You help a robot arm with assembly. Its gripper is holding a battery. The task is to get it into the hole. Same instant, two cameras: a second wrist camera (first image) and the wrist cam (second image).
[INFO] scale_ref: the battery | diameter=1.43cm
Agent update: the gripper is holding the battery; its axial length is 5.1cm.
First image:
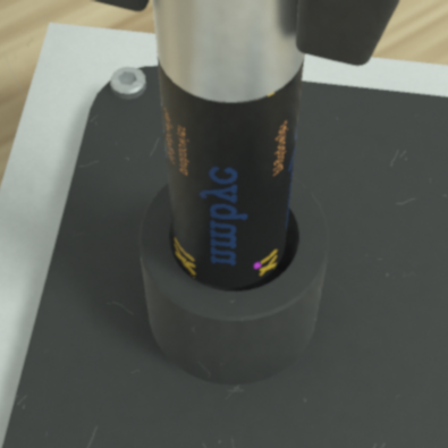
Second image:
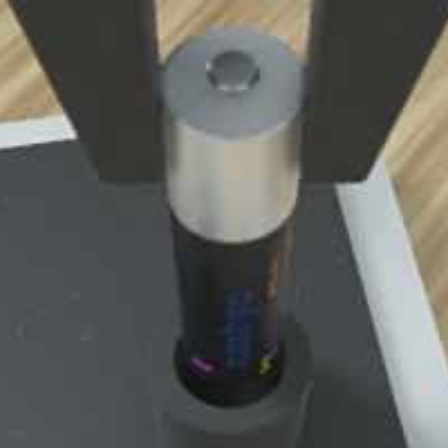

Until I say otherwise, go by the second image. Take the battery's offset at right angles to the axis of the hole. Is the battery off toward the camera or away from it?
away
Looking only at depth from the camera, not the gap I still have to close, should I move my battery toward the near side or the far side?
Toward the near side.
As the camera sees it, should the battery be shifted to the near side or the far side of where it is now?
the near side
